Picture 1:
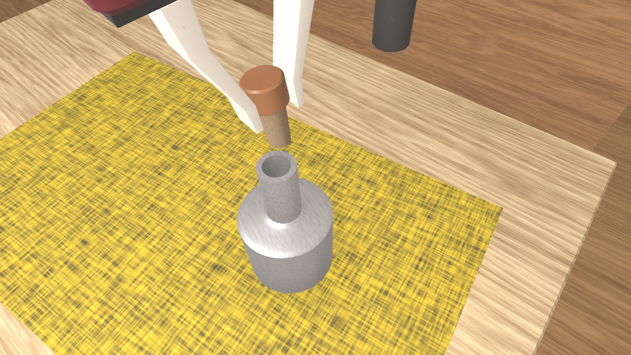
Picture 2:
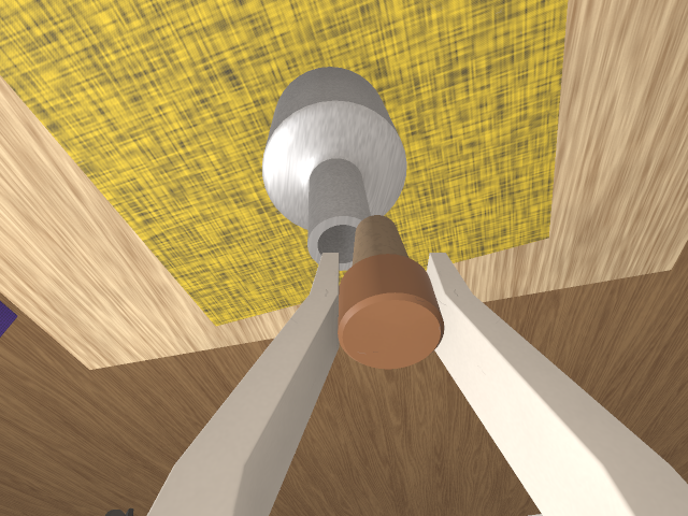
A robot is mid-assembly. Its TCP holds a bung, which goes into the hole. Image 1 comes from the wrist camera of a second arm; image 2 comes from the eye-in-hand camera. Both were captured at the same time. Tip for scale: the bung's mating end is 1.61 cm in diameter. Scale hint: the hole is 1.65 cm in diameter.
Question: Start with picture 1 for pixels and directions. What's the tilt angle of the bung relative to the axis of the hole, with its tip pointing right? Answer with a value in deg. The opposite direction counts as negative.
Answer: 6
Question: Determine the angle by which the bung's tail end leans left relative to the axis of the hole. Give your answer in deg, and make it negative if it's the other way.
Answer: 6
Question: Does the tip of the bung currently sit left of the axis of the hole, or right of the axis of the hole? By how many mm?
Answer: right, 4 mm
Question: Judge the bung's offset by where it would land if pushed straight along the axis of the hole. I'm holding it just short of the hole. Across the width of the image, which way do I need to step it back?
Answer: To the left.
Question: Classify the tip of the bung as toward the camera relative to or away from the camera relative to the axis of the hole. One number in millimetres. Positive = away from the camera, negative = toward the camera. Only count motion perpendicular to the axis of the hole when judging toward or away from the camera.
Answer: 13
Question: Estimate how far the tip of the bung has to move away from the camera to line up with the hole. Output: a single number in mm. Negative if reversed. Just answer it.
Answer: -13
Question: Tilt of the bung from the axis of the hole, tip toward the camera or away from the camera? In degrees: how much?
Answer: toward, 3°
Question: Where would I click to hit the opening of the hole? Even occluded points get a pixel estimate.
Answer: [276, 165]
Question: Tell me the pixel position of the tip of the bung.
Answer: [279, 140]
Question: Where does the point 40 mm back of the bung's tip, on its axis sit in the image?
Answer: [262, 82]
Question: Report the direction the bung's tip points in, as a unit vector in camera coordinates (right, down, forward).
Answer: [0.14, 0.64, 0.76]
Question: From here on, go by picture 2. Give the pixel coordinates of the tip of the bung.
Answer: [376, 233]
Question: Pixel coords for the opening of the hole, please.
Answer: [342, 245]
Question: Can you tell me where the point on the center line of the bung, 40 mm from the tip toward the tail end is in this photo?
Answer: [389, 326]
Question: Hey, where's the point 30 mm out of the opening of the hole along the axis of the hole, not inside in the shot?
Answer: [348, 311]
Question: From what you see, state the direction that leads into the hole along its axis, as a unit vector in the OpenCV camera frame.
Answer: [-0.06, -0.64, 0.77]
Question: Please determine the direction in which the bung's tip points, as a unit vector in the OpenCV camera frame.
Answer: [0.00, -0.56, 0.83]
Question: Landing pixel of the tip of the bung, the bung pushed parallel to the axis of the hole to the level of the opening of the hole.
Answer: [373, 221]
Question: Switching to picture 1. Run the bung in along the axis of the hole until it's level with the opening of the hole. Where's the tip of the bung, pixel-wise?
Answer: [281, 148]
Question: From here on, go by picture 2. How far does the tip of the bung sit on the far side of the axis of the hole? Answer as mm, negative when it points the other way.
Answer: -7
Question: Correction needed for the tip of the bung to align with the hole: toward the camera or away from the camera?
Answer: away
